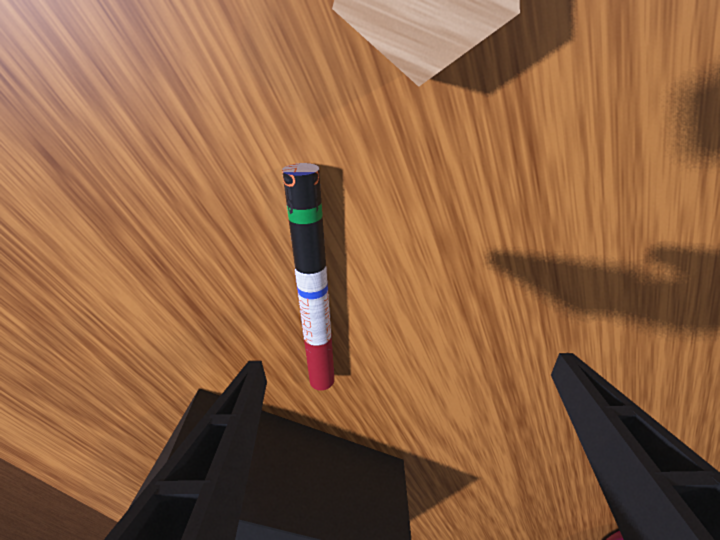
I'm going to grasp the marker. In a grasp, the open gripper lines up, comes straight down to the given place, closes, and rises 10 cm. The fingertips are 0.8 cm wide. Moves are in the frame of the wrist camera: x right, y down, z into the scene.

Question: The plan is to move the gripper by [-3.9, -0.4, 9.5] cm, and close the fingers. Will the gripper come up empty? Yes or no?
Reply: Yes
